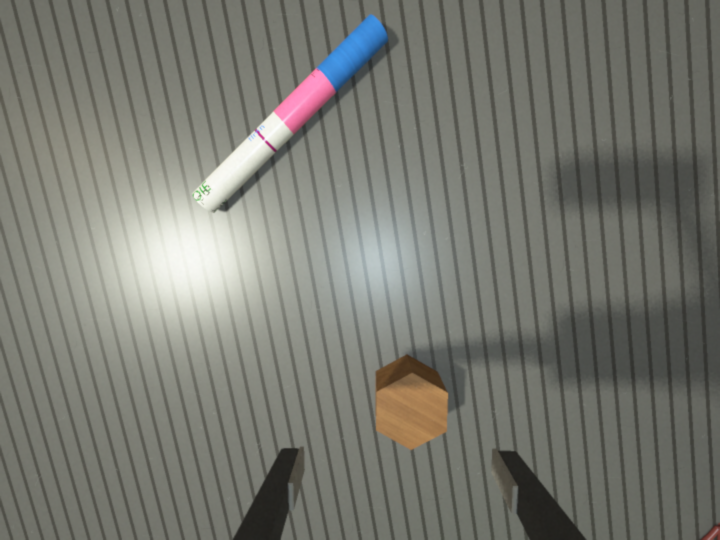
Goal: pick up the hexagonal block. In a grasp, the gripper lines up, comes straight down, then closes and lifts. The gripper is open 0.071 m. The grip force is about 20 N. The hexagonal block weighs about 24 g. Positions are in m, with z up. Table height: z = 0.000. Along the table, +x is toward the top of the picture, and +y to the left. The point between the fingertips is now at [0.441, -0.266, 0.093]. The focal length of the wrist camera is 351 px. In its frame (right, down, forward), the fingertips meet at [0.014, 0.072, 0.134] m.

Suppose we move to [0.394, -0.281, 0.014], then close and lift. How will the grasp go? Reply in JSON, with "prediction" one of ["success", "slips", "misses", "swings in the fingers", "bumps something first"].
{"prediction": "misses"}
